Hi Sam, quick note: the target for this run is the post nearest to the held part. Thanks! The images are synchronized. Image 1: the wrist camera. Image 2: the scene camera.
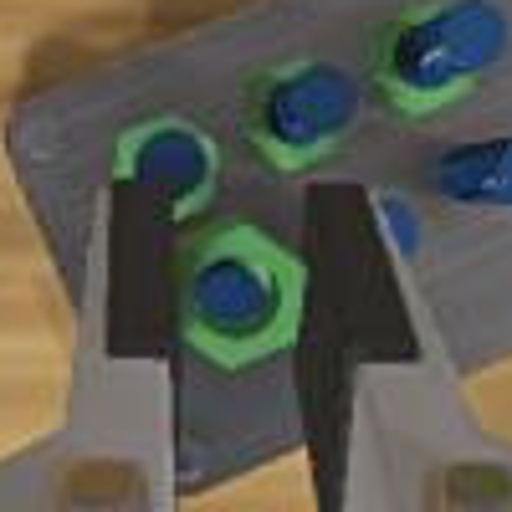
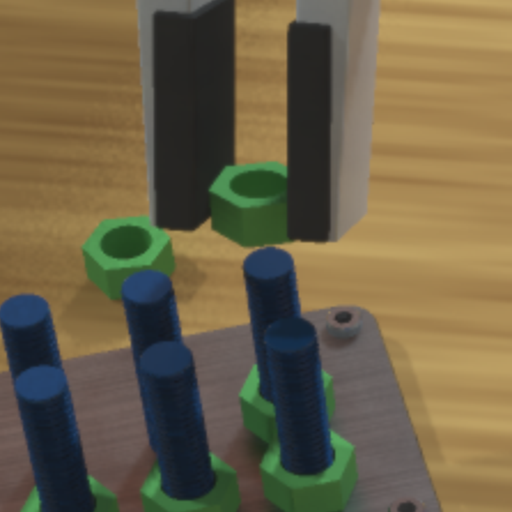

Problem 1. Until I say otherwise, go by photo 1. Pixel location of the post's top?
(232, 301)
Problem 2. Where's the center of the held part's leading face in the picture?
(232, 280)
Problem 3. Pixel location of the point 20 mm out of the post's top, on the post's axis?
(248, 314)
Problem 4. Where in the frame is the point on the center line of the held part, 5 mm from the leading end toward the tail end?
(235, 292)
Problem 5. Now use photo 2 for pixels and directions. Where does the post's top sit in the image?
(268, 262)
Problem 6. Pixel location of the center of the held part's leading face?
(261, 225)
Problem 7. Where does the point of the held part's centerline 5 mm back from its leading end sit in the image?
(259, 195)
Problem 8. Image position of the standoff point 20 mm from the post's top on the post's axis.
(253, 156)
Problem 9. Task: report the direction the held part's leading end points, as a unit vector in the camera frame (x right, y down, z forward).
[-0.03, 0.78, 0.63]
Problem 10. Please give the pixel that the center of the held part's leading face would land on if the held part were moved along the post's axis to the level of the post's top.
(268, 274)
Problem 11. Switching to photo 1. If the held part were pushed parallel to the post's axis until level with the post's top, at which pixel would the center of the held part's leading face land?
(226, 276)
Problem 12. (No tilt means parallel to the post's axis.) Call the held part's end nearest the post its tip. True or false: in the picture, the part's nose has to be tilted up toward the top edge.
False
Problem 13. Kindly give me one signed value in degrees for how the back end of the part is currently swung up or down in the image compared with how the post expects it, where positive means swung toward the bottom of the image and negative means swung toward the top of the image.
+10.8°
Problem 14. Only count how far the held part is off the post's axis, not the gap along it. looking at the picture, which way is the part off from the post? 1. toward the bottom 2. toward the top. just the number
2
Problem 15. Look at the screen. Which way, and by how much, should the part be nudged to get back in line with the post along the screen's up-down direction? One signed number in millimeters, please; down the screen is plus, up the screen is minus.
+2.7 mm
